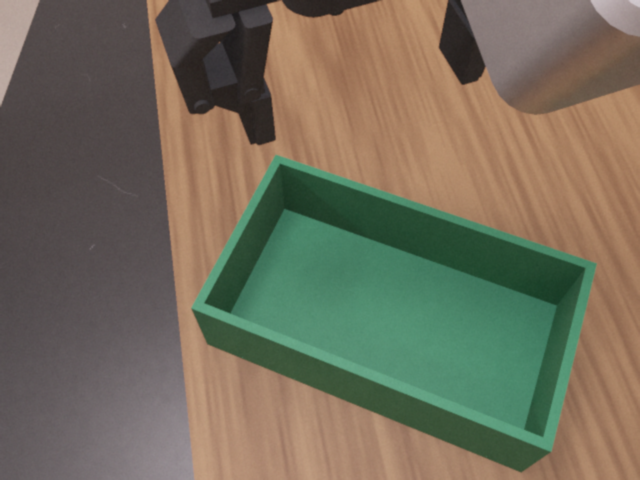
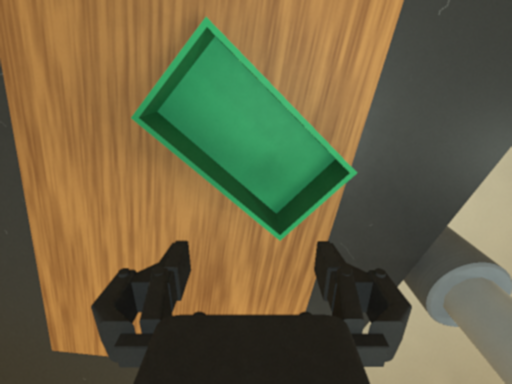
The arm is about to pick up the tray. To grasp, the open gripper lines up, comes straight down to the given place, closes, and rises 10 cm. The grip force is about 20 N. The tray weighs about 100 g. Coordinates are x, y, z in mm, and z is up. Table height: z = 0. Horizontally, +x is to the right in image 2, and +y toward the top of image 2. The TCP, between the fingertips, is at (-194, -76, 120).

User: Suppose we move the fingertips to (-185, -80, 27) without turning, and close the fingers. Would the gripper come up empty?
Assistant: Yes

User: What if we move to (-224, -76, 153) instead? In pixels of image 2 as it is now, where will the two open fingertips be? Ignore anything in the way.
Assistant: (101, 303) and (260, 303)

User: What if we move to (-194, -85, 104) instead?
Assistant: (197, 252) and (308, 252)

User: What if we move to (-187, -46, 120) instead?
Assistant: (199, 205) and (334, 205)

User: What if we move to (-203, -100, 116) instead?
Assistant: (179, 285) and (295, 286)
